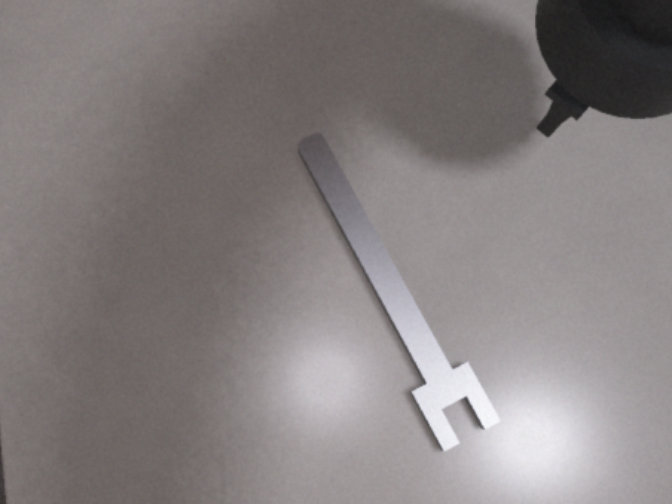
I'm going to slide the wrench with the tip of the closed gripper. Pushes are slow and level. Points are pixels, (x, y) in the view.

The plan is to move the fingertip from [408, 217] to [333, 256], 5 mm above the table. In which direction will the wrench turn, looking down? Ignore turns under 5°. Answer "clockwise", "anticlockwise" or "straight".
anticlockwise
